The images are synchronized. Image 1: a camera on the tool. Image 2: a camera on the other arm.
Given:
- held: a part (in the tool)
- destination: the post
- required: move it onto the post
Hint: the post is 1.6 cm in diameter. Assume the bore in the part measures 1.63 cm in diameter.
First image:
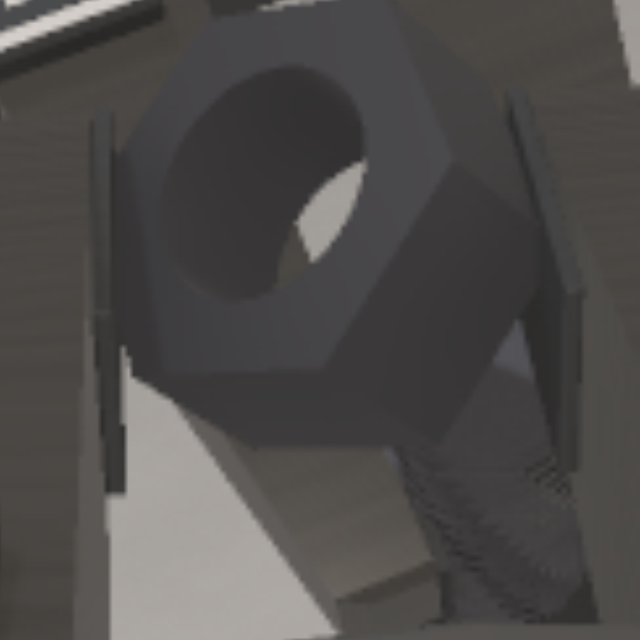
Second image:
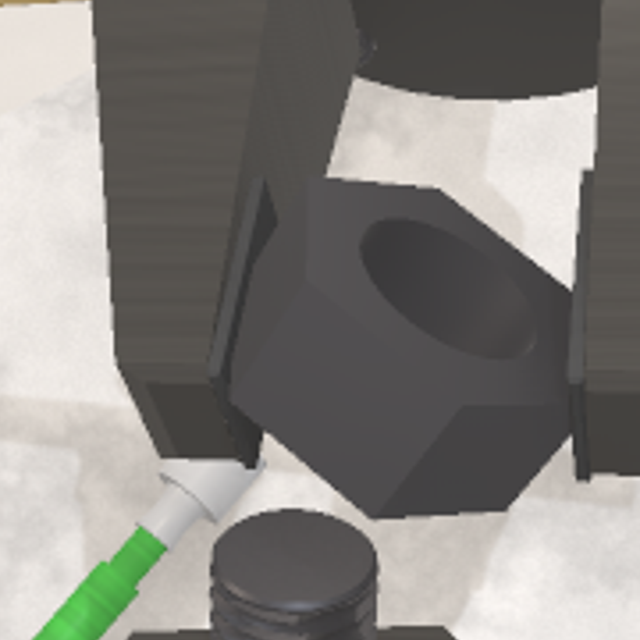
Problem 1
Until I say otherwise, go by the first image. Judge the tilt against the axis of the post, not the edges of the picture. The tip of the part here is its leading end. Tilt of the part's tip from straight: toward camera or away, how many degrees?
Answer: Toward, 3°
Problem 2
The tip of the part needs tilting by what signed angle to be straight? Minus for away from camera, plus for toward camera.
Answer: -3°
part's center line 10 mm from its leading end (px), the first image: (291, 203)
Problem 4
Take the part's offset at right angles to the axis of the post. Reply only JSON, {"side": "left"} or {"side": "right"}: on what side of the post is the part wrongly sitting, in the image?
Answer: {"side": "left"}
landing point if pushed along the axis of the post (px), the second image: (360, 565)
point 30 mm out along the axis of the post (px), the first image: (455, 164)
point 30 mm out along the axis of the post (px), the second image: (297, 260)
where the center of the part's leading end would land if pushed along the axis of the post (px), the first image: (393, 371)
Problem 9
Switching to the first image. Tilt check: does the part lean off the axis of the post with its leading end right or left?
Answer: right
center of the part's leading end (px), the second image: (366, 401)
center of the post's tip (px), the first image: (477, 365)
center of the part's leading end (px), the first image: (374, 263)
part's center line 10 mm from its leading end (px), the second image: (426, 318)
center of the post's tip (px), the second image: (293, 553)
